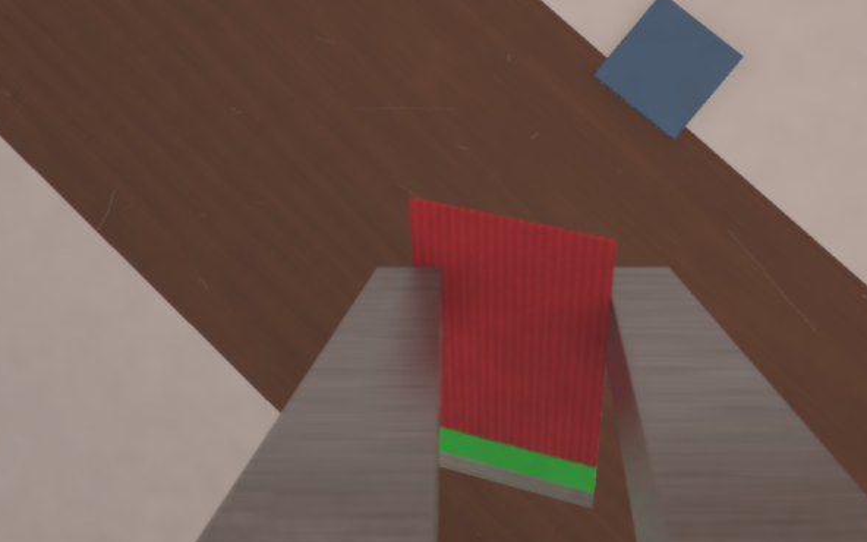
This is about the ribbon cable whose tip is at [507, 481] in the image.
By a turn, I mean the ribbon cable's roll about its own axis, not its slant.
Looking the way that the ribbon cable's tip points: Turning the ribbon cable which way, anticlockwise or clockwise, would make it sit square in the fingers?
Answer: Anticlockwise

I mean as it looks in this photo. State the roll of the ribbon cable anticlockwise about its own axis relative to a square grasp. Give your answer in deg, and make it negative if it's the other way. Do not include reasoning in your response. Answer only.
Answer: -18.6

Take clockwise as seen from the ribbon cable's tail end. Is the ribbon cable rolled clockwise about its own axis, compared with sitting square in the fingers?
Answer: Yes

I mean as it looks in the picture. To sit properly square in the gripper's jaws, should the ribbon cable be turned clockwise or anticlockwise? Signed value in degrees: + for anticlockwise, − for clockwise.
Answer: +18.6
